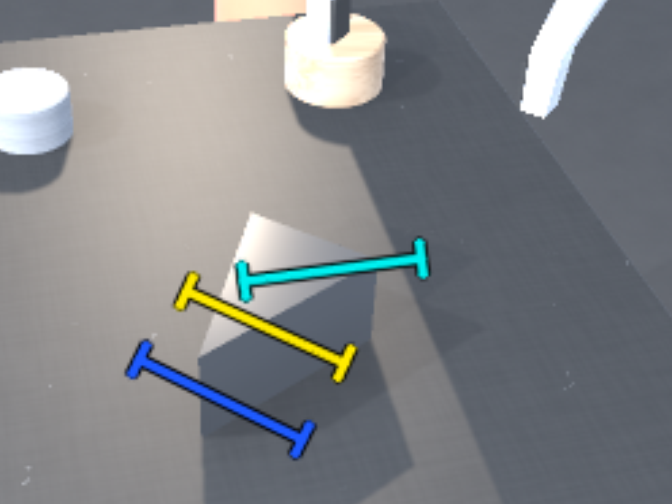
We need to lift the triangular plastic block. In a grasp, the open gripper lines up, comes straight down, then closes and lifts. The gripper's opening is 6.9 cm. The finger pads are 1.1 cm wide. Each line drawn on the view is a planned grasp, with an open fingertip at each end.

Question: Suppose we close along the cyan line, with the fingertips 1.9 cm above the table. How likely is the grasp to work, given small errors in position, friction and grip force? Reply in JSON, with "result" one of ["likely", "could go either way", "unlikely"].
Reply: {"result": "unlikely"}
